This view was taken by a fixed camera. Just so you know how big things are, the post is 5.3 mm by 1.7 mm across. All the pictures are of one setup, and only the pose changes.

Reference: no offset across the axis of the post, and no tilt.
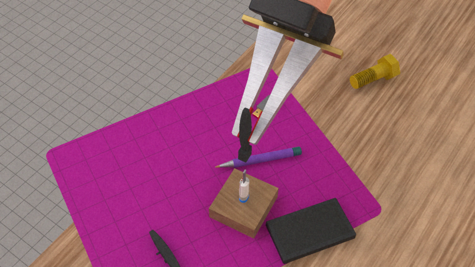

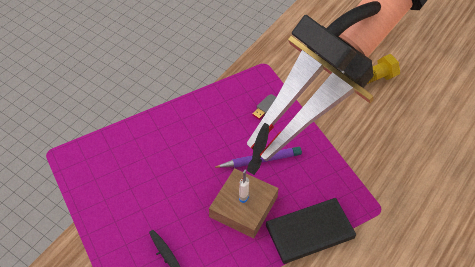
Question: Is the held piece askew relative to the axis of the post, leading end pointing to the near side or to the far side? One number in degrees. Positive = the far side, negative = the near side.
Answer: -1
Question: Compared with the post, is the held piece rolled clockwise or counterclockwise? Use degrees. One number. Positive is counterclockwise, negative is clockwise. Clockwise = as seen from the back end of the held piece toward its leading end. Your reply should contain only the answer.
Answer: -4
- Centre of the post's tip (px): x=244, y=171
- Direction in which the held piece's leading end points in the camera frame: [-0.13, 0.61, 0.78]
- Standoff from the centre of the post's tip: 1 mm

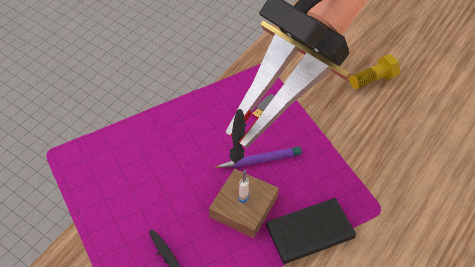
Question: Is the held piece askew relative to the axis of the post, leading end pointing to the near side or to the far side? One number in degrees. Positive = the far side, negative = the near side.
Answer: -1
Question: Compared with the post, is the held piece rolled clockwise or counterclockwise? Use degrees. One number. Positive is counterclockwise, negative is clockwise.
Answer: -24
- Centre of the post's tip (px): x=244, y=171
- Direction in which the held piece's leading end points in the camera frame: [-0.04, 0.61, 0.79]
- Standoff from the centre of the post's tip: 19 mm

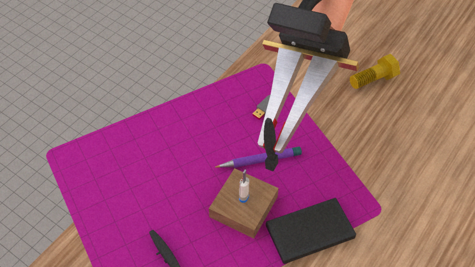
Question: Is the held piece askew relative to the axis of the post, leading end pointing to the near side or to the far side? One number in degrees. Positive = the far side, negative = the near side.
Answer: -2
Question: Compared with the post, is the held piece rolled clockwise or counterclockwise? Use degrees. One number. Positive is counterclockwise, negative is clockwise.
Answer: 0
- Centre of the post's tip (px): x=244, y=171
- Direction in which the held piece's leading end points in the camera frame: [0.09, 0.63, 0.77]
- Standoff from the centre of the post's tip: 1 mm

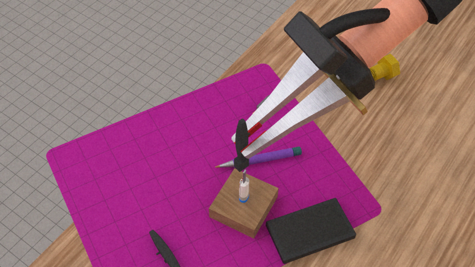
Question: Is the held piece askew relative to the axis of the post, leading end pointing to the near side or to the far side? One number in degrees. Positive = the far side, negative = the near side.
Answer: 0
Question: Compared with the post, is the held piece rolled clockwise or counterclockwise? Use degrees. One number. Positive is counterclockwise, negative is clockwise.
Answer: -23
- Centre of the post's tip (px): x=244, y=171
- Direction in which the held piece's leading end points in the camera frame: [0.00, 0.60, 0.80]
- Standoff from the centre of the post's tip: 19 mm

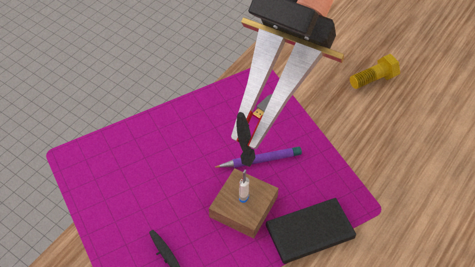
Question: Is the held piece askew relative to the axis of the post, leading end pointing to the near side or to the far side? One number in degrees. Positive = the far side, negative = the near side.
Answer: 0
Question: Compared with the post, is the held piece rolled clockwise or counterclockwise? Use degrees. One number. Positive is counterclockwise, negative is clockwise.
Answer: 0
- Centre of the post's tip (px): x=244, y=171
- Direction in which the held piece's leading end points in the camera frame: [0.12, 0.60, 0.79]
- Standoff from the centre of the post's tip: 30 mm

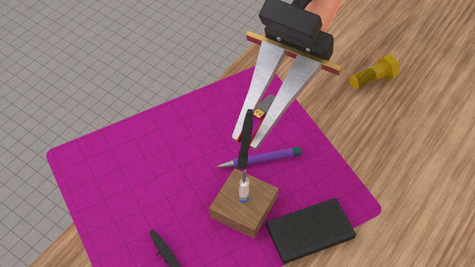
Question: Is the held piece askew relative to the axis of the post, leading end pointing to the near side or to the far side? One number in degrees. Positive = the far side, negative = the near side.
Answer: -10
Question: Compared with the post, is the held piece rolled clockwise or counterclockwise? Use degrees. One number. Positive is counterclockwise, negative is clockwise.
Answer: 25
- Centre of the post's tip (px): x=244, y=171
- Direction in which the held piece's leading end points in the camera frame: [-0.10, 0.72, 0.69]
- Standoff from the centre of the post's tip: 13 mm

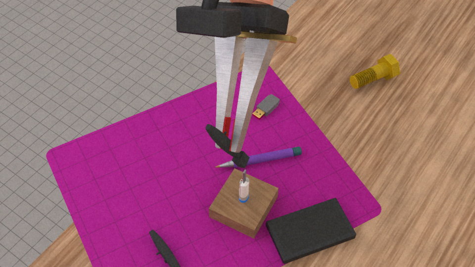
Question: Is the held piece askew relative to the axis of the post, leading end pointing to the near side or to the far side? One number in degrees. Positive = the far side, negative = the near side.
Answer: 5
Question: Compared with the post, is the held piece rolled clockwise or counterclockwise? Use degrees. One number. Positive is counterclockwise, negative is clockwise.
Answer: 0
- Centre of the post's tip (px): x=244, y=171
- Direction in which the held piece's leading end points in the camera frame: [0.45, 0.48, 0.75]
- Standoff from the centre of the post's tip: 21 mm
